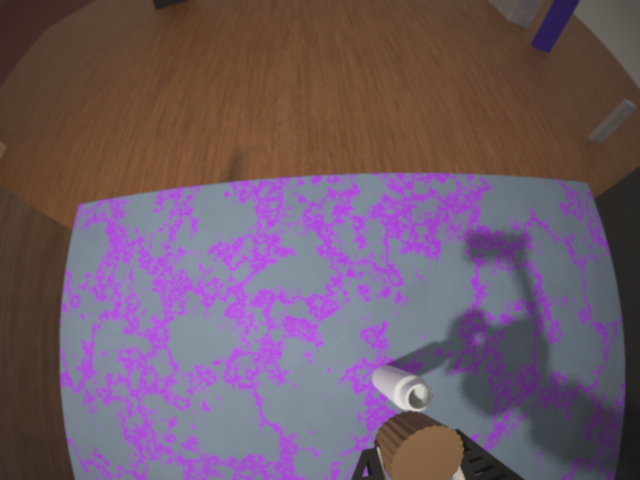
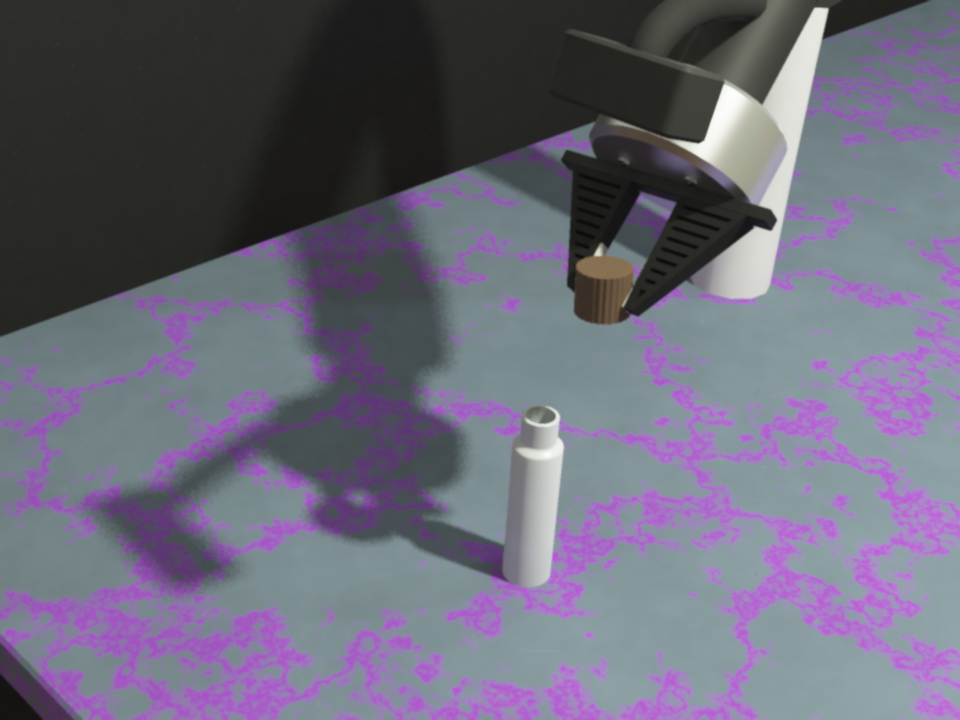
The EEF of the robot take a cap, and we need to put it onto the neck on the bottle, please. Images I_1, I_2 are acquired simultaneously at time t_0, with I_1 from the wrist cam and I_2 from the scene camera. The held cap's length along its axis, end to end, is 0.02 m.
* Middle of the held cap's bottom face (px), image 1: (405, 440)
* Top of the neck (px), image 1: (419, 397)
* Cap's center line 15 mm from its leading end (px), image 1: (422, 455)
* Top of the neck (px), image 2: (540, 415)
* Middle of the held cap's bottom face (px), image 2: (602, 311)
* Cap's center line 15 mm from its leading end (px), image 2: (604, 279)
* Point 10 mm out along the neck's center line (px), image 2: (542, 397)
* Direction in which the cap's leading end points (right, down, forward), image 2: [0.00, 0.88, 0.48]
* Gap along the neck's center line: 67.5 mm
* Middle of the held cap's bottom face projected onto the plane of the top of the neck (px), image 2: (586, 442)
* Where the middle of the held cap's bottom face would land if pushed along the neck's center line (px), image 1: (373, 402)

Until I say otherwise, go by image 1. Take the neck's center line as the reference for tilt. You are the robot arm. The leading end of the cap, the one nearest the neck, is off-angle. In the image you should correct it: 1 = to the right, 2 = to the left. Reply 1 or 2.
1

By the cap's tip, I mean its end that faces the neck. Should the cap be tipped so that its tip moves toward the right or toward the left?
Its tip should move toward the right.

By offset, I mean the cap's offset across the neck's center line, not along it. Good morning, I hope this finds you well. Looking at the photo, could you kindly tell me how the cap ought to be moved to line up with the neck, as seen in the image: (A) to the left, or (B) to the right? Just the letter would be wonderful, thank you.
B

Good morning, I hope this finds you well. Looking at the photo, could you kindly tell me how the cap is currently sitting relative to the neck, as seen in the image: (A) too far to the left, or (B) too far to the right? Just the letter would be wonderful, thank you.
A

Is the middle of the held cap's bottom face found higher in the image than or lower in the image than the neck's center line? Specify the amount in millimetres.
Lower, 0.3 mm
